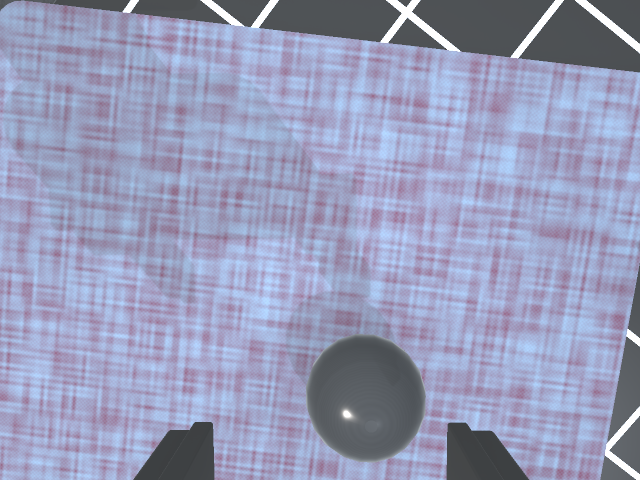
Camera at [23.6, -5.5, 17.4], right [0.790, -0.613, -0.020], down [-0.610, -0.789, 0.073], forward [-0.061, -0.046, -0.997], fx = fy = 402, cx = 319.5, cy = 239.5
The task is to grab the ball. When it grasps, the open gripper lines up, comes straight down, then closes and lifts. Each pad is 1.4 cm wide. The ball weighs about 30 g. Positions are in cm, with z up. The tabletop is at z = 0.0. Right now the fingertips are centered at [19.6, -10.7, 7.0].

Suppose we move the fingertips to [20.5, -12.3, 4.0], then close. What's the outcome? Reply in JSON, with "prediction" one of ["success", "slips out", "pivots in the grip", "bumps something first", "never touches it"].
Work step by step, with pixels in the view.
Open fingertips: [285, 421] and [468, 421]
Their height above the table: 4.0 cm
Way in: clear.
The fingers overlap it by 0.5 cm from their tips.
They meet a corner or a slope.
That's too steep for friction to hold.
Answer: {"prediction": "slips out"}

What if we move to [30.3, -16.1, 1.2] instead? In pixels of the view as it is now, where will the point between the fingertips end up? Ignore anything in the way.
[619, 315]

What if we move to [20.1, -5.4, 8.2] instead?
[204, 297]

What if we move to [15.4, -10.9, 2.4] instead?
[247, 448]

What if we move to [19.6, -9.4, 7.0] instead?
[300, 414]

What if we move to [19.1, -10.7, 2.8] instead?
[318, 393]
